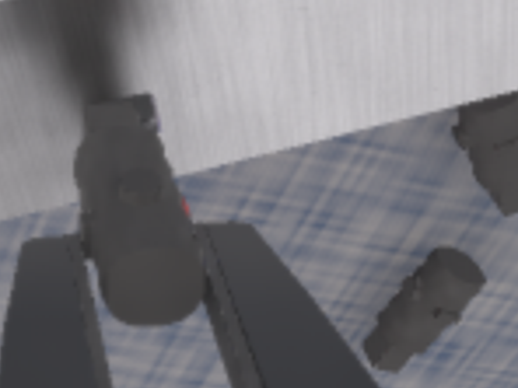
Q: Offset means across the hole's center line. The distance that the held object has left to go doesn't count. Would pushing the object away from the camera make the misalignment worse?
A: No
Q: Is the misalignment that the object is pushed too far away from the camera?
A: No
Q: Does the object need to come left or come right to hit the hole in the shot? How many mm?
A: Right, 3 mm
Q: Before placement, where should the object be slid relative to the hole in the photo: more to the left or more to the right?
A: It should be slid more to the right.
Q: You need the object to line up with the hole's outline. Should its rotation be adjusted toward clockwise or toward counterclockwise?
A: It should be adjusted toward counterclockwise.
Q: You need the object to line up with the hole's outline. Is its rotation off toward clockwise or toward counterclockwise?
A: It's off toward clockwise.
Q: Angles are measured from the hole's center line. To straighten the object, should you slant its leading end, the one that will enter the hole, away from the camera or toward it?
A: toward
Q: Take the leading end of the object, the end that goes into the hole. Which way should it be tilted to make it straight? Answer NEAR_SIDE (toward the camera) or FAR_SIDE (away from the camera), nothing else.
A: NEAR_SIDE
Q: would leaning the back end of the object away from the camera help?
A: yes
